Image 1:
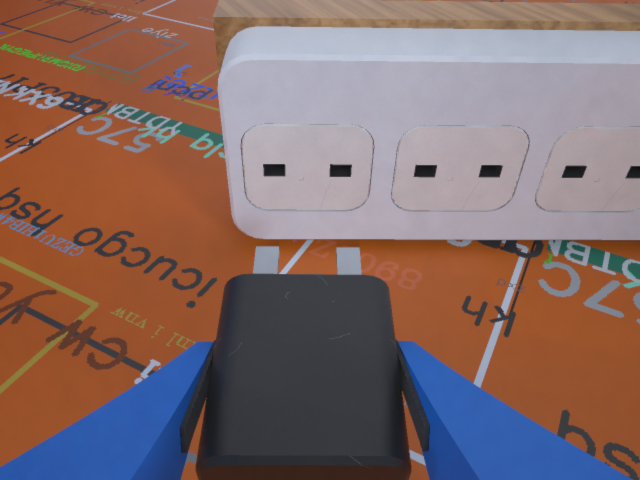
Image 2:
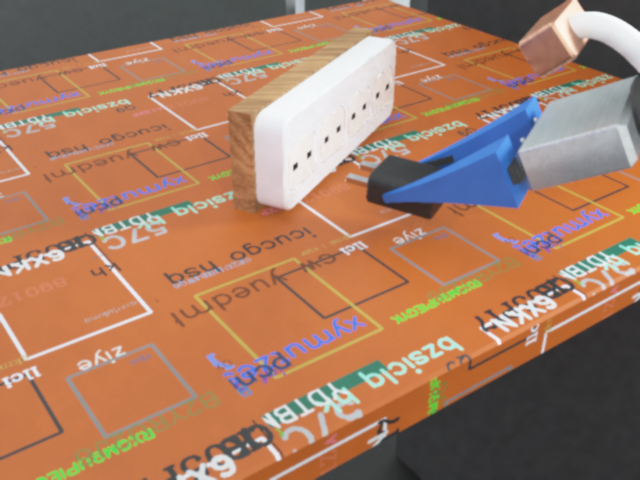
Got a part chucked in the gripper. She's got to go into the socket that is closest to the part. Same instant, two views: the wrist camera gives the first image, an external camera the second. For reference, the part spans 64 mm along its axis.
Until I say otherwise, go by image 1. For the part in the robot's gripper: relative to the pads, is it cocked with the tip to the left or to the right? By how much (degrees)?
1° right

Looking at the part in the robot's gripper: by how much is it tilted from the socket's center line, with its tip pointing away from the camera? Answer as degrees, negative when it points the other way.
-3

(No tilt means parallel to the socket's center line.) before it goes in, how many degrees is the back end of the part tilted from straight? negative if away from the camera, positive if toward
-3°
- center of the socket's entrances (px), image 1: (307, 170)
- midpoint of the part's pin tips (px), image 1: (307, 250)
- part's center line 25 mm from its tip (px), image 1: (306, 323)
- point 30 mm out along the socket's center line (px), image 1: (307, 228)
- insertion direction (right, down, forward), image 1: [-0.02, -0.66, 0.75]
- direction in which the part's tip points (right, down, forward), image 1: [0.00, -0.70, 0.72]
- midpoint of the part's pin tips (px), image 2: (354, 171)
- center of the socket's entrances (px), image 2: (302, 160)
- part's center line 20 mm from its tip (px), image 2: (380, 178)
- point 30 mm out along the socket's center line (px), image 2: (340, 168)
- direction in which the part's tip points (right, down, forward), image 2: [-0.89, -0.28, 0.35]
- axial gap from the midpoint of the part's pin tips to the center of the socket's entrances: 40.0 mm
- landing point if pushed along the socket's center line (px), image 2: (302, 159)
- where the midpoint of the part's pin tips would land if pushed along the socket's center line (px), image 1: (307, 169)
